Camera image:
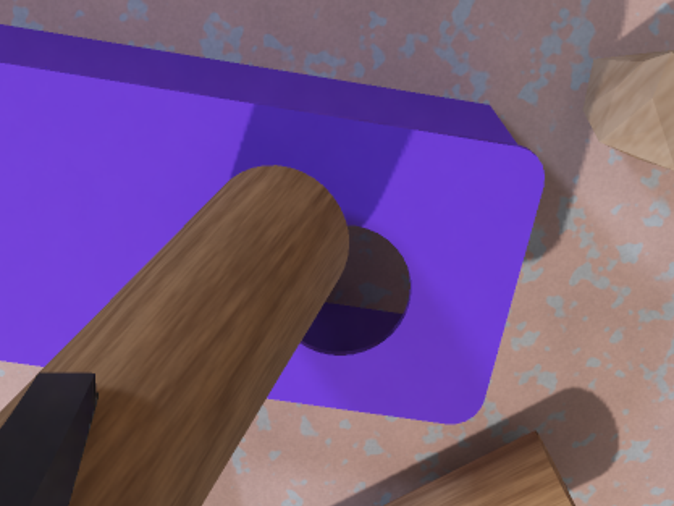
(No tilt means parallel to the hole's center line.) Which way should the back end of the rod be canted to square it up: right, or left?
It should be canted right.
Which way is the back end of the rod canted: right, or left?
It's canted left.
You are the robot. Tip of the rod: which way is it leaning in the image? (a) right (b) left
a
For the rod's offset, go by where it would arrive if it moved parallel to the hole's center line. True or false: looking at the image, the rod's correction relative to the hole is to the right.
True
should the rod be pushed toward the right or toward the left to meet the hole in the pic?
toward the right
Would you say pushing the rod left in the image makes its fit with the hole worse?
Yes
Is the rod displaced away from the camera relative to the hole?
No
